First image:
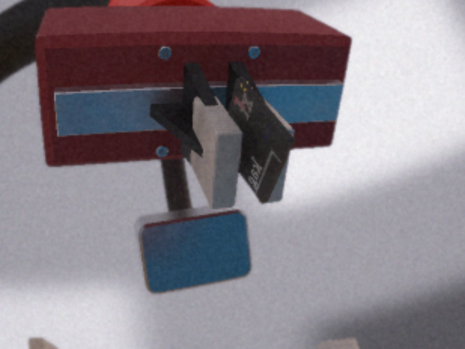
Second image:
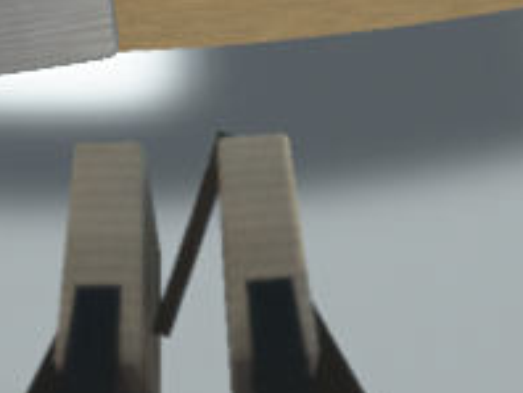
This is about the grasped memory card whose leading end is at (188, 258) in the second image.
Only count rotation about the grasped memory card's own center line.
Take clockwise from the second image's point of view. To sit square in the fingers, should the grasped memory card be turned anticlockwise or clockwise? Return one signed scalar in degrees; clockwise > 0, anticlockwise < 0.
-20

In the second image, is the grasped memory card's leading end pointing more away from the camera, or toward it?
away

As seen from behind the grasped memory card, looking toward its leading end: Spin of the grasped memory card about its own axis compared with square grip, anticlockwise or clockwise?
clockwise

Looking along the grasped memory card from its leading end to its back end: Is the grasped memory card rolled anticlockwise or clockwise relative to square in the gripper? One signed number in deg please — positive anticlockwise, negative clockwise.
20

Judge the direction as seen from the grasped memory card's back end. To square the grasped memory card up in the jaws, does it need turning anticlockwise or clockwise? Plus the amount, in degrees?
20° anticlockwise
